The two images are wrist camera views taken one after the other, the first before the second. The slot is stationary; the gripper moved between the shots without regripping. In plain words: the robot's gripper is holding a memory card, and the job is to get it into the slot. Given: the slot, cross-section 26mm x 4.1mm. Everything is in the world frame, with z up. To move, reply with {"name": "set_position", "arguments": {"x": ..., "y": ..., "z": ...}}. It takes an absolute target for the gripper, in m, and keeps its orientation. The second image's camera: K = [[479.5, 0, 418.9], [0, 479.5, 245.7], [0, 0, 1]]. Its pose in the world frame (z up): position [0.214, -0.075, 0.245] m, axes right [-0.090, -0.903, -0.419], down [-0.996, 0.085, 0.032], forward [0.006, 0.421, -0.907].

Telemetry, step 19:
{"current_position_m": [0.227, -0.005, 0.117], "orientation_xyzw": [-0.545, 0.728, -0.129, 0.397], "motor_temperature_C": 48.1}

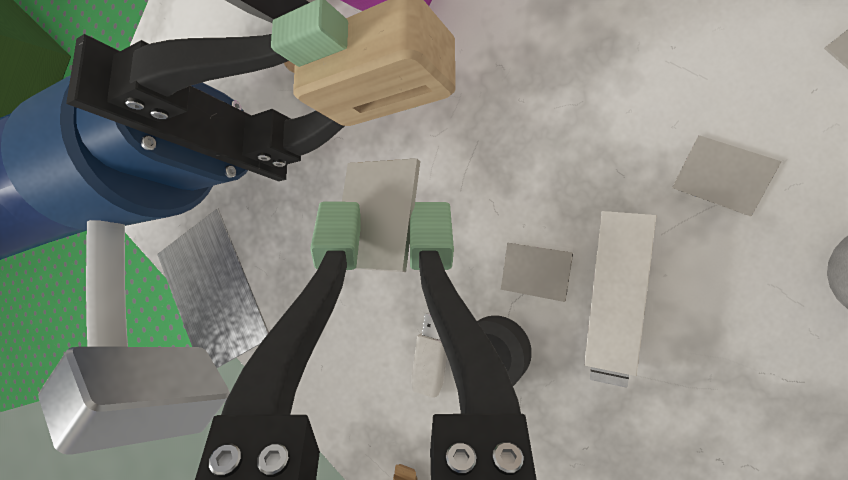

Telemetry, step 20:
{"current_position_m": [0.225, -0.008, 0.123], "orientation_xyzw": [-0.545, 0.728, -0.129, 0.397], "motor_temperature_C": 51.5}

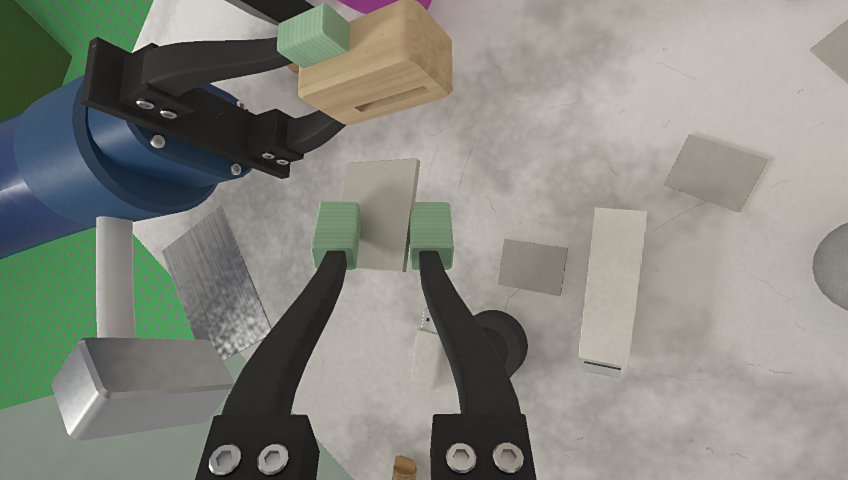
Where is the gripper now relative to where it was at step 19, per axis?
[-0.002, -0.003, 0.006]

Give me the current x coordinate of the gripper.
0.225 m
